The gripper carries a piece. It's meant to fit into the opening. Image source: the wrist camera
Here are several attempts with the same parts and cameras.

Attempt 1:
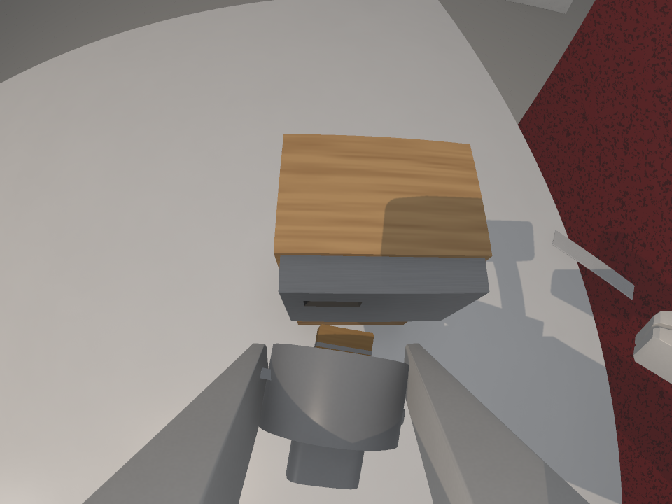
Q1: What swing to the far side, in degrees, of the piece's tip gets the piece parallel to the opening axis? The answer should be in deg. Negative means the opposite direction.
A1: -0.3
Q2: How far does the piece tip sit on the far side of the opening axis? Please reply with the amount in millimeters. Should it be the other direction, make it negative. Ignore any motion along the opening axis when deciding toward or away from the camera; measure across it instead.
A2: -3.9
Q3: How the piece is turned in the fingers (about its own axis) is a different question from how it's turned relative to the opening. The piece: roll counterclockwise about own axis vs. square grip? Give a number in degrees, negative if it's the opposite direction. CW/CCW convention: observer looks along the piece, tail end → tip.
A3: -9.5
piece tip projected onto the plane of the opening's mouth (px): [345, 301]
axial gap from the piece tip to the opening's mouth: 9.1 mm

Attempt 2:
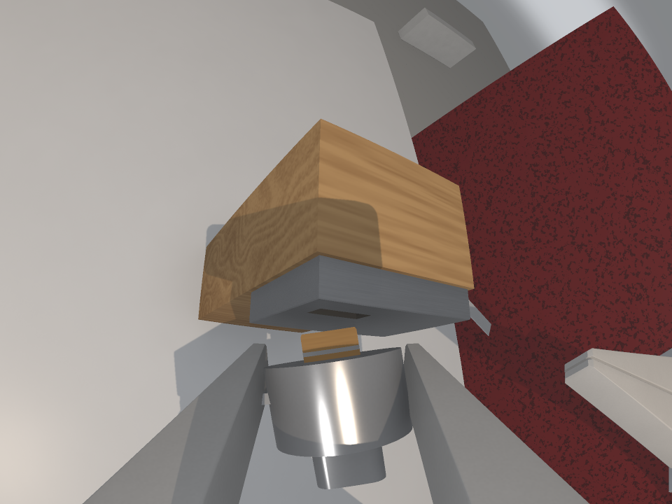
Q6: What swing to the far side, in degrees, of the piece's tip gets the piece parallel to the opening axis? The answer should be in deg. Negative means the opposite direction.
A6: 7.0
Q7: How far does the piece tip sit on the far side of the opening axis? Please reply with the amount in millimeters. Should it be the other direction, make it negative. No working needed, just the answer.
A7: 1.0
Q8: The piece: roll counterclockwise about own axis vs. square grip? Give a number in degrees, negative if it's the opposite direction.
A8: -0.5
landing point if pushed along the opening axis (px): [328, 314]
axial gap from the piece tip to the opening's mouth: 5.0 mm

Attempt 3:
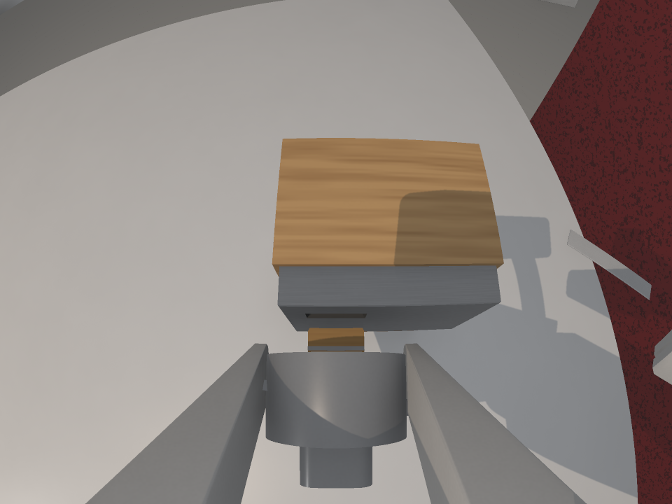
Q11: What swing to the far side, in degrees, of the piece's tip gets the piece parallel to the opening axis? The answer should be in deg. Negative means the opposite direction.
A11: 0.0
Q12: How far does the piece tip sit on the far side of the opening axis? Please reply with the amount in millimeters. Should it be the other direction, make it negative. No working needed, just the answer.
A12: 0.0
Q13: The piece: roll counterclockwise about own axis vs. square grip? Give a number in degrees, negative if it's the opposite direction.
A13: 0.0
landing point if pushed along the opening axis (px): [336, 316]
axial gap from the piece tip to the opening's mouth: 4.3 mm

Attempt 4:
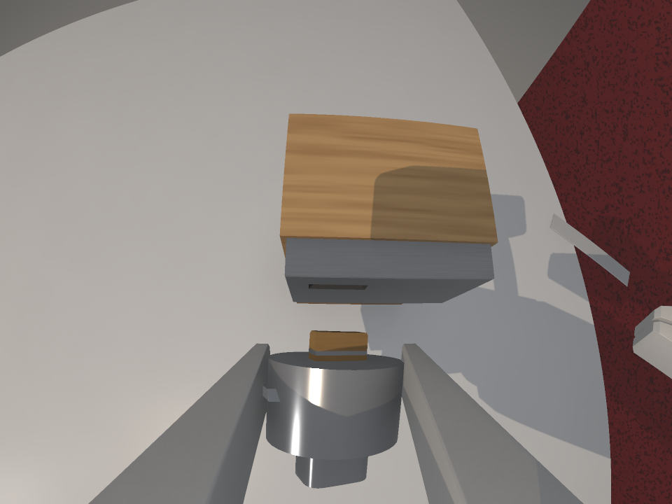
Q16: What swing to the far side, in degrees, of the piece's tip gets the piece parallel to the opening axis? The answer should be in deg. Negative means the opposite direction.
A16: 7.7
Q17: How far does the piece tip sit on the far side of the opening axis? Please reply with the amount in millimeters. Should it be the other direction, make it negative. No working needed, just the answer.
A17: -5.2
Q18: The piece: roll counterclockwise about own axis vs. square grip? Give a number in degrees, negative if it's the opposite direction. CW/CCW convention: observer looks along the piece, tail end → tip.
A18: -25.6
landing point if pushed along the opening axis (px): [339, 283]
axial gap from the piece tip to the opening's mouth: 14.8 mm

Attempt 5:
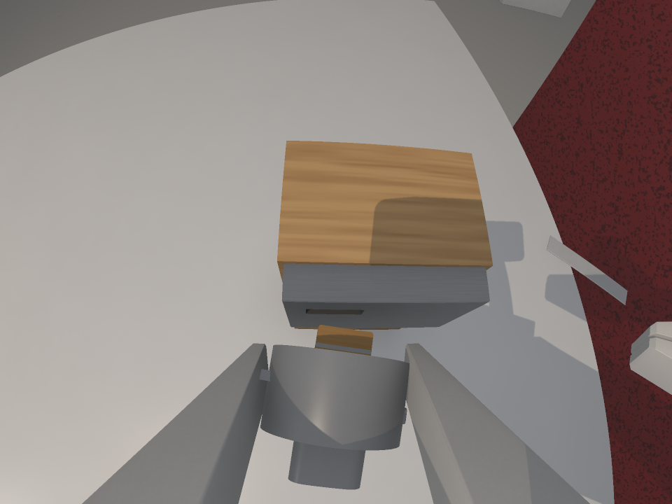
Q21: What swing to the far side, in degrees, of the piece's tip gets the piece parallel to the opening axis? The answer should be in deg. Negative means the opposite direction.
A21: -0.2
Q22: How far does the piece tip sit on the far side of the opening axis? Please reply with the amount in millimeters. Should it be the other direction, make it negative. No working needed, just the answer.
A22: -5.1
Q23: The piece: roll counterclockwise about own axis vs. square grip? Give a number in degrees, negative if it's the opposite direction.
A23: -5.0
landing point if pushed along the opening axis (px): [345, 308]
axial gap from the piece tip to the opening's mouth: 6.7 mm

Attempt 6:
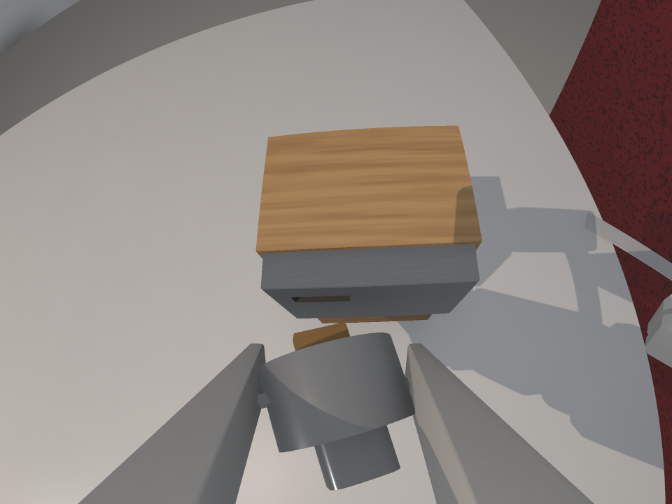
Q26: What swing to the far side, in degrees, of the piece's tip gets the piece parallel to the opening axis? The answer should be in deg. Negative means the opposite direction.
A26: -7.4
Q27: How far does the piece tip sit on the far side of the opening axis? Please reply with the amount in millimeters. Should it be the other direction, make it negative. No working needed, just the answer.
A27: -3.0
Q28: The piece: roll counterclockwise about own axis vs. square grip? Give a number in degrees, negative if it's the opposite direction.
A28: -8.8
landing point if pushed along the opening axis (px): [318, 297]
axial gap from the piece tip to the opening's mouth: 10.7 mm
